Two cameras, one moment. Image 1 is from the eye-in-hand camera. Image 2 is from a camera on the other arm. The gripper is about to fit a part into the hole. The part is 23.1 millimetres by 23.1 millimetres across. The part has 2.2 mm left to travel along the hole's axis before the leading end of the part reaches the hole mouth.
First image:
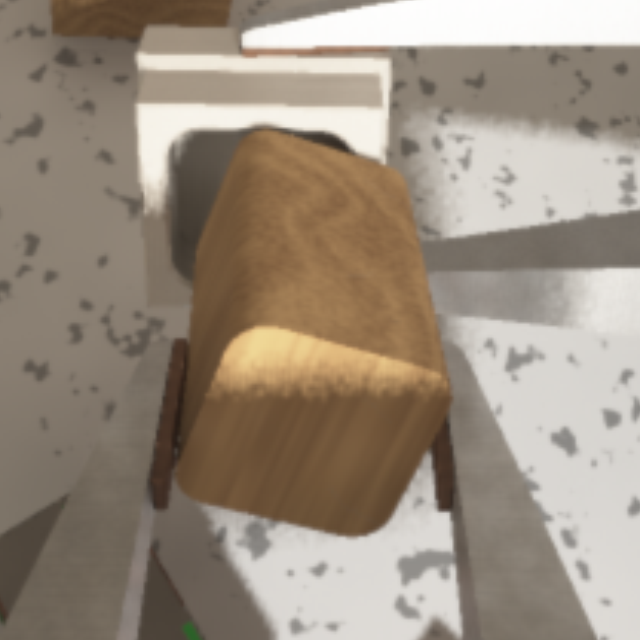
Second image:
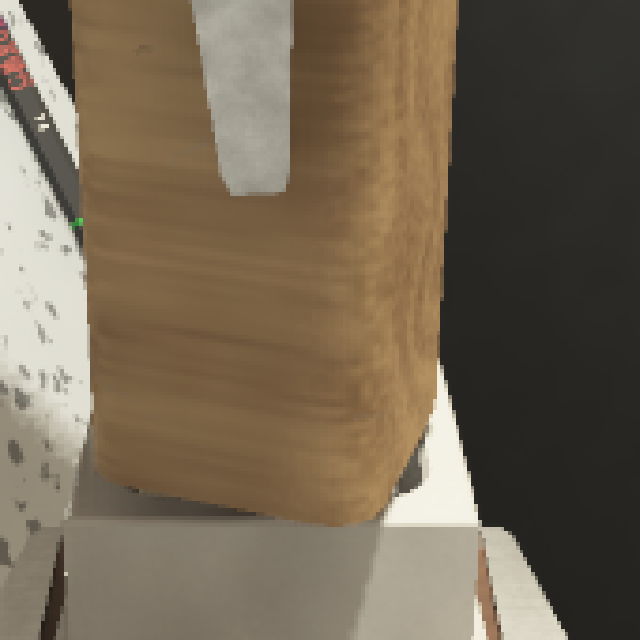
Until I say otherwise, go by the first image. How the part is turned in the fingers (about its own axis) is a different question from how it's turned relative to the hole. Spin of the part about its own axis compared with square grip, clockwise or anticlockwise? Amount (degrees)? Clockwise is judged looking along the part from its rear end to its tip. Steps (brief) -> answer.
Across its tip, its midline runs from (216, 197) to (383, 247)
Square in the fingers, that would run from (211, 223) to (389, 222)
So it's rolled about 20° clockwise
Answer: clockwise, 20 degrees
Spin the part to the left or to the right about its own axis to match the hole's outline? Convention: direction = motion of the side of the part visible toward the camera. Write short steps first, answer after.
Across its tip, its midline runs from (216, 197) to (383, 247)
Matched to the hole, that would run from (211, 223) to (389, 222)
So it's rolled about 20° to the right
Answer: left
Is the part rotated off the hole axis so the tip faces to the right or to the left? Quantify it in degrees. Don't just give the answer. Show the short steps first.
Tip at (301, 222)
30 mm back along its center line: (309, 370)
If it were straight, that would be at (297, 370)
The difference has a component of 12.1 px to the right
At about 9.38 px/mm, that's 12.1 / 9.38 = 1.3 mm
Its rear end leans asin(1.3 / 30) = 2° that way, so its tip points to the left
Answer: left, 2 degrees
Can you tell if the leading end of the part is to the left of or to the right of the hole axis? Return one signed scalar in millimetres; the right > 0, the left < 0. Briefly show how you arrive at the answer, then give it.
Tip at (301, 222), hole at (260, 212)
Gap along the axis ≈ 2.2 mm
Pushed straight in, it lands at (301, 213)
Its miss has a component of 41.2 px to the right
Scale that way ≈ 7.64 px/mm
Offset = 41.2 / 7.64 = 5.4 mm
Answer: +5.4
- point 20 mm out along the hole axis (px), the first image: (252, 302)
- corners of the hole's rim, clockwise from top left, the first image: (165, 130), (354, 133), (348, 289), (171, 287)
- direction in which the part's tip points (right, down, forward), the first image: [-0.06, -0.44, 0.89]
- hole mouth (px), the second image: (272, 422)
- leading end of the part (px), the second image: (271, 429)
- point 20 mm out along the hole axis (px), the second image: (273, 197)
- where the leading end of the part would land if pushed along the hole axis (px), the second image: (271, 453)
